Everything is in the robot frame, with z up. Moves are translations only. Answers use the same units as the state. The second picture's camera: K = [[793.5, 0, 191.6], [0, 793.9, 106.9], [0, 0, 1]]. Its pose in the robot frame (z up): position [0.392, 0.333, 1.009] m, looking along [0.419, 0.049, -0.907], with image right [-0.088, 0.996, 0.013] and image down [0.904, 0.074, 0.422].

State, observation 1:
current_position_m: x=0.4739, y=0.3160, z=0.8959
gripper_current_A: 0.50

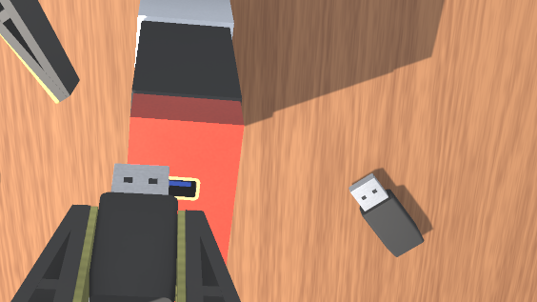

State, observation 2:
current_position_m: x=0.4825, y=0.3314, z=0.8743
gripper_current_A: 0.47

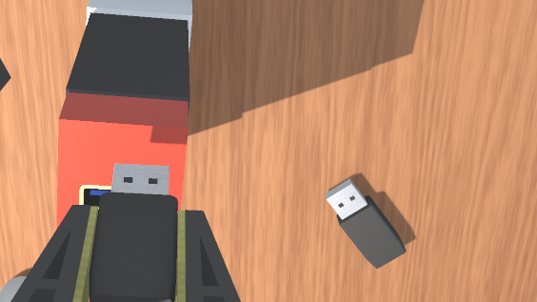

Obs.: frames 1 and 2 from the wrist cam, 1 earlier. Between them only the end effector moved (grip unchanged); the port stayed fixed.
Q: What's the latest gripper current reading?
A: 0.47 A
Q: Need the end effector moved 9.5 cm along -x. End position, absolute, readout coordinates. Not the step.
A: x=0.3875, y=0.3314, z=0.8743
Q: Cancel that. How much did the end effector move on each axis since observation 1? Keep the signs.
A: x=0.0086, y=0.0154, z=-0.0216
